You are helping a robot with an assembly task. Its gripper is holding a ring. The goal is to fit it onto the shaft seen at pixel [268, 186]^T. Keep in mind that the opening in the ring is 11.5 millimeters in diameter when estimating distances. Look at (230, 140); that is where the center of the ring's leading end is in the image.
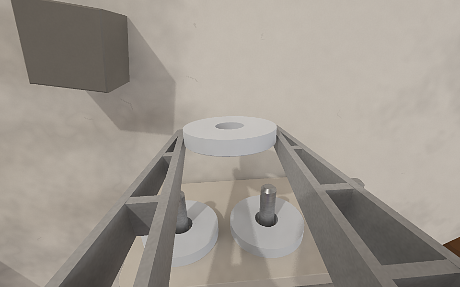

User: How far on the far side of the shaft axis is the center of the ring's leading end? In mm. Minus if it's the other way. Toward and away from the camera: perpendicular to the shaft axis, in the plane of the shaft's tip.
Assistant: -4.4
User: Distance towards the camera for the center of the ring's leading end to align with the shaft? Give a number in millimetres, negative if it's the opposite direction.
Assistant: -4.4
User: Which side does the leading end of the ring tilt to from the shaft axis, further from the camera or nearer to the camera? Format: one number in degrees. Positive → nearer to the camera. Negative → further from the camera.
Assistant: 6
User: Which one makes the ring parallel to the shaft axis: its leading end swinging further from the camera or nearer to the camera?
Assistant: further
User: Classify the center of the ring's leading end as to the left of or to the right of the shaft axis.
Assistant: left
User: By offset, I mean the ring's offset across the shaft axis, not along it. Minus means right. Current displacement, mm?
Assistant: 17.2 mm
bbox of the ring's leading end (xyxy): [184, 128, 275, 157]
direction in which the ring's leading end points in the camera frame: [0.03, 0.94, 0.33]
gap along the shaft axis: 25.1 mm
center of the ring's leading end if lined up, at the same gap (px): (272, 136)
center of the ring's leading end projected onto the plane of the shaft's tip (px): (230, 190)
